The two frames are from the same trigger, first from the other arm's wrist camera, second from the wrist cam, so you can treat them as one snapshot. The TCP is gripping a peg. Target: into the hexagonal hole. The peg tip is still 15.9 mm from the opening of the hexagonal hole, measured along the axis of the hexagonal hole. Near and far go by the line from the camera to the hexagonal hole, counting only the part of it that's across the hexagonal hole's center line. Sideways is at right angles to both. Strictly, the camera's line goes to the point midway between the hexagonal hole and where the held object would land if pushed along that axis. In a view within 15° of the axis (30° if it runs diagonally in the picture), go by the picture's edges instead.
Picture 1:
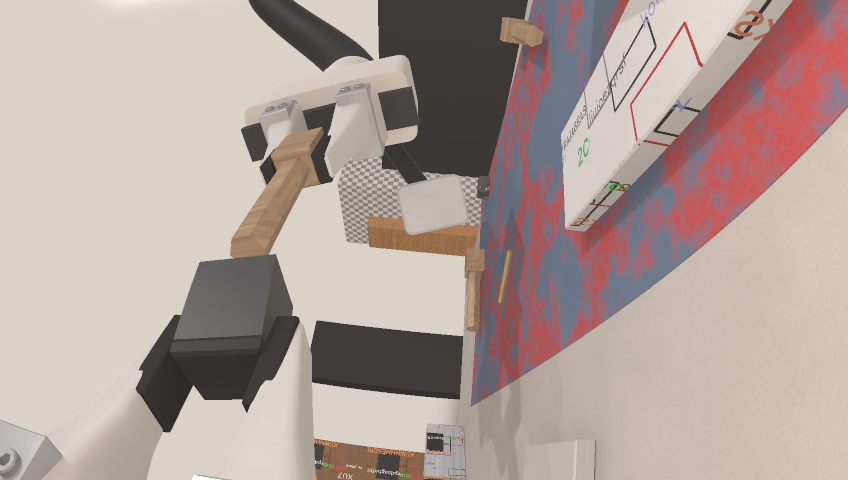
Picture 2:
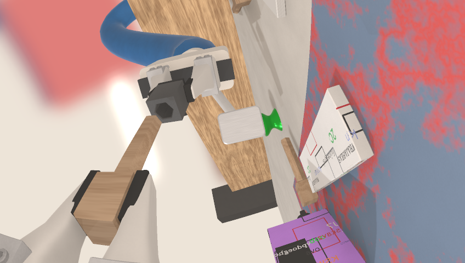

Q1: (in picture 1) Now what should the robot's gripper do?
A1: Swing the peg's back end 9° left and 2° towards the camera, pivoting on its tip. Twist it 9° counterclockwise, as seen from its back end. Shift the peg 2.4 mm right and 2.3 mm towards the camera. Then guide it straight in.
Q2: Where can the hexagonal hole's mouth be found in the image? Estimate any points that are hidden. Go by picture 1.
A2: (247, 285)
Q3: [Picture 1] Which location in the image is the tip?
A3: (247, 252)
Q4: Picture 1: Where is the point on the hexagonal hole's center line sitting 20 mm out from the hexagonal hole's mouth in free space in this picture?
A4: (258, 240)
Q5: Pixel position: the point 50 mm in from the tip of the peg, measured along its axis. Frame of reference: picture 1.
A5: (288, 182)
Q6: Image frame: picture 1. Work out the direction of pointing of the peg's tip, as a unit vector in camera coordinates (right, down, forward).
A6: [0.01, 0.54, -0.84]
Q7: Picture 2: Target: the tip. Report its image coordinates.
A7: (152, 123)
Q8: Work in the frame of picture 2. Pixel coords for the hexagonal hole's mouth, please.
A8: (163, 111)
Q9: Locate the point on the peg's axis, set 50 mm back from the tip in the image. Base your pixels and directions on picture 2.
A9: (129, 169)
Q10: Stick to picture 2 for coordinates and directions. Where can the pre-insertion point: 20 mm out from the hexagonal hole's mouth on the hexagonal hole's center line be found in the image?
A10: (155, 127)
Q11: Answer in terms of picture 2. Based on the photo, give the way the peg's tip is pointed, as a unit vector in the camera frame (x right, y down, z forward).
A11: [-0.05, -0.49, 0.87]
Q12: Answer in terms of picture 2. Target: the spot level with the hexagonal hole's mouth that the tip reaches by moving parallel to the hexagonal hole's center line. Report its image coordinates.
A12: (159, 110)
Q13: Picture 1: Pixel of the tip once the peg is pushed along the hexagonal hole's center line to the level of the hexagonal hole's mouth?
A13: (238, 288)
